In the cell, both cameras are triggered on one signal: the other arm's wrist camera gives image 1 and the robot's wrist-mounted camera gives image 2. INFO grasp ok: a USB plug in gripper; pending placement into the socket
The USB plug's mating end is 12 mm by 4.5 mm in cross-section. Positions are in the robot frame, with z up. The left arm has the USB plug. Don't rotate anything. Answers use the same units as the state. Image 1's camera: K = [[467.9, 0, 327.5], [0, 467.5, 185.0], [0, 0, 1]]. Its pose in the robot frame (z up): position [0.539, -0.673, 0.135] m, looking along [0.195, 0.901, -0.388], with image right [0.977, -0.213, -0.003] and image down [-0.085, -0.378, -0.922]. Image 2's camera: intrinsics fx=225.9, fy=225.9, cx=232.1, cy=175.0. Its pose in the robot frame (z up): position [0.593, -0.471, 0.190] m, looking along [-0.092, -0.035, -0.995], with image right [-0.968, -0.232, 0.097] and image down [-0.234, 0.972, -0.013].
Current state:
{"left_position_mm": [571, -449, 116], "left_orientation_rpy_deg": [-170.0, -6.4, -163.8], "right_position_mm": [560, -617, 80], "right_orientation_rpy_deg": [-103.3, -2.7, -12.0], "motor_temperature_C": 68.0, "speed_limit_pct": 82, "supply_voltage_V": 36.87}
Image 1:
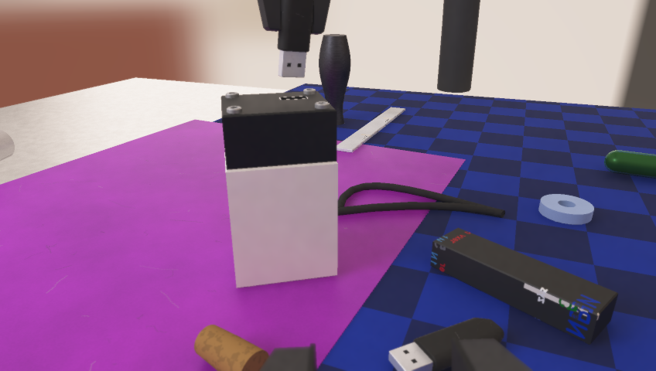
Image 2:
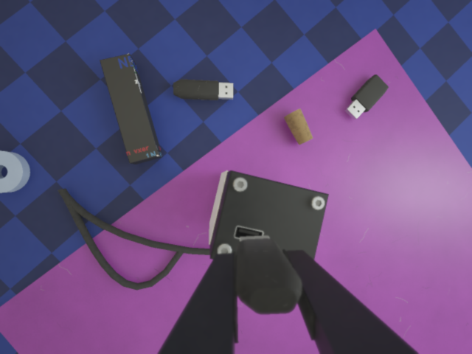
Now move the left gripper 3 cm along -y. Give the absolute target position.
[571, -479, 116]
